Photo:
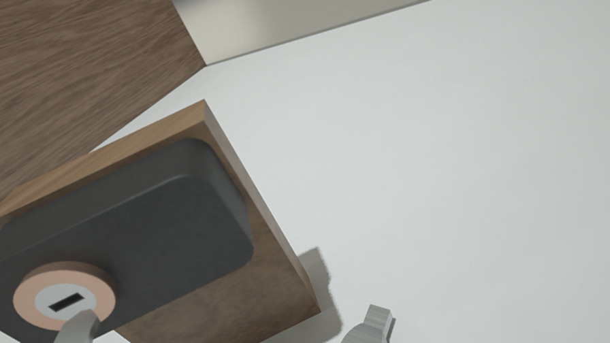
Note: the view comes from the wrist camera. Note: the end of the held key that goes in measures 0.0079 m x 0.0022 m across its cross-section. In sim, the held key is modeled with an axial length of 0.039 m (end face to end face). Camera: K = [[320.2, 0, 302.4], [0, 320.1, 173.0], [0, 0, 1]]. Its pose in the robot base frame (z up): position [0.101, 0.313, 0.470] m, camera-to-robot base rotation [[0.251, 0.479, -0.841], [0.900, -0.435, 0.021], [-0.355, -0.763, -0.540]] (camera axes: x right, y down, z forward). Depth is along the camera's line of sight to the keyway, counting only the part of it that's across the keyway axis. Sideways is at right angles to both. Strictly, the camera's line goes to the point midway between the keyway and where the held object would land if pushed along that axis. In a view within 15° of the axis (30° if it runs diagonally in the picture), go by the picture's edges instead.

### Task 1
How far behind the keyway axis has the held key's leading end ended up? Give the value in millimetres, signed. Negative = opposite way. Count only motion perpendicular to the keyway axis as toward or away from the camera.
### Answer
-5.8

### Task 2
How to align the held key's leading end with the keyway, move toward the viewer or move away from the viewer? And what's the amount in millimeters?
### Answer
away, 5.8 mm

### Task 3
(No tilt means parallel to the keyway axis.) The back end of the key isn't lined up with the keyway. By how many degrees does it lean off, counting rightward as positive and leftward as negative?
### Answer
-3°
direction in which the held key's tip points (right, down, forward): [-0.23, -0.43, 0.88]
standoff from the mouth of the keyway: 7.0 mm

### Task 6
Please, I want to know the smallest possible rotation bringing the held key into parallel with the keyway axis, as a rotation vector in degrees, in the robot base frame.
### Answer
[0, 4, 0]
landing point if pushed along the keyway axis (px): (95, 290)
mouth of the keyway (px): (66, 302)

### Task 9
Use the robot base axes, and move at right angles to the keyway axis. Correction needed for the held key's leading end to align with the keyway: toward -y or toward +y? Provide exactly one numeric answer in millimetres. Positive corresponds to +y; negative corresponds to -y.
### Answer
-7.9
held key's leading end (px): (87, 312)

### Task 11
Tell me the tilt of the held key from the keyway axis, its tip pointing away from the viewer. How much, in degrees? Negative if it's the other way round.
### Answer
2

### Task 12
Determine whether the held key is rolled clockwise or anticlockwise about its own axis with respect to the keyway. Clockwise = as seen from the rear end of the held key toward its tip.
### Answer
clockwise

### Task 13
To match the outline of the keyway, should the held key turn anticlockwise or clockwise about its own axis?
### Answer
anticlockwise
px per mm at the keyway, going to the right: 4.4
